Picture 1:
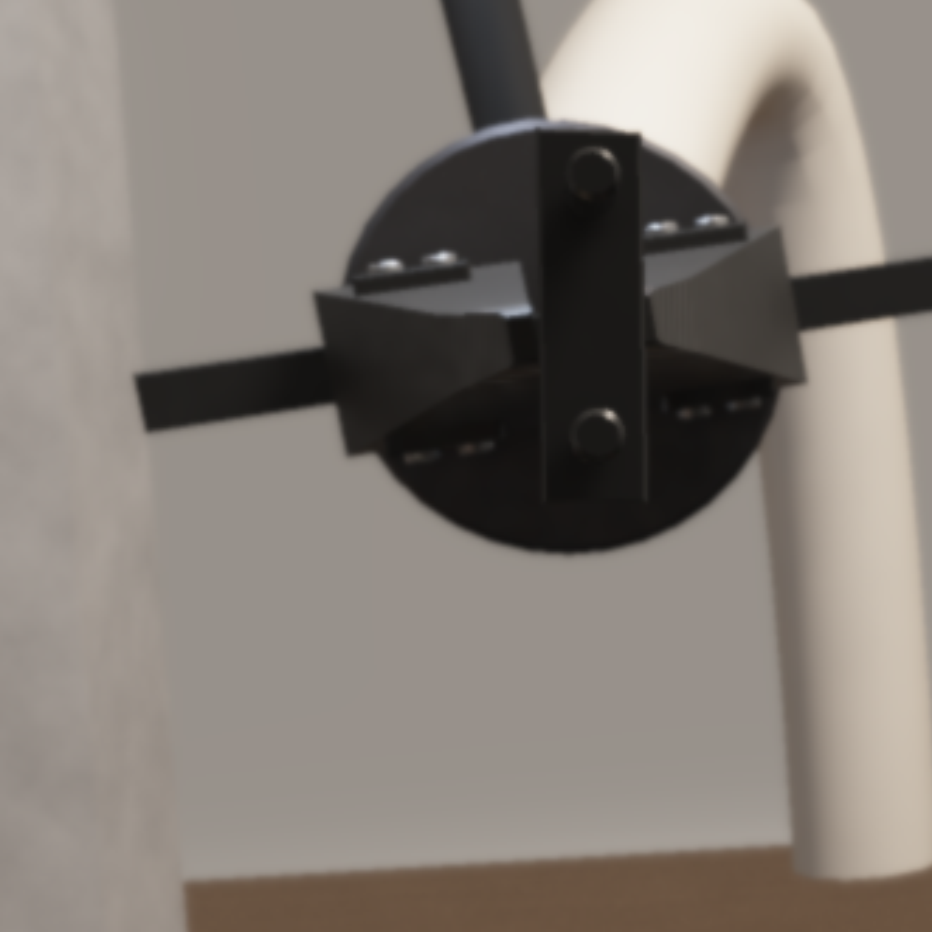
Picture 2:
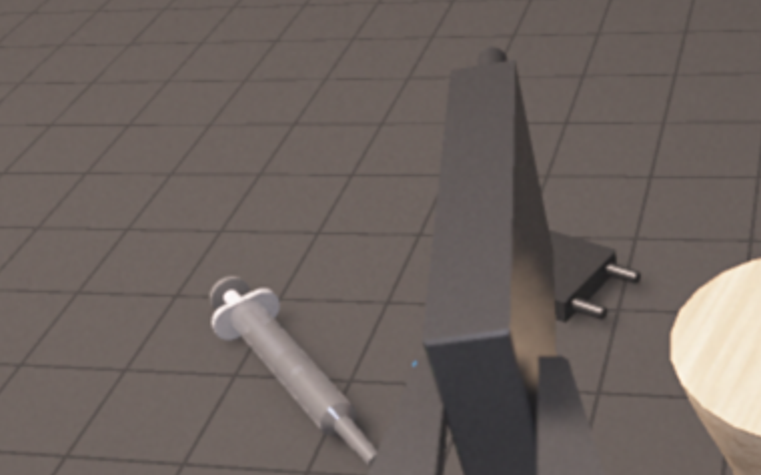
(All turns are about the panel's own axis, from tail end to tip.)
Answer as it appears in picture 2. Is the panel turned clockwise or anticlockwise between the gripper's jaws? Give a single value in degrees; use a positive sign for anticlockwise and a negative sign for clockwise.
10
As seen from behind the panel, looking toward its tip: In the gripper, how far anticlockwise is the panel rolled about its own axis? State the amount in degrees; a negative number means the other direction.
10
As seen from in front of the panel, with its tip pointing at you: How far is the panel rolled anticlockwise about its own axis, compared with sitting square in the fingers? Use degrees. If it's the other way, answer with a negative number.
-10
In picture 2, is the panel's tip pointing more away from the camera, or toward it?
away
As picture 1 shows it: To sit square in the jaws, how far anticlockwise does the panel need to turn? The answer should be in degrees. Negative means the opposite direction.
10
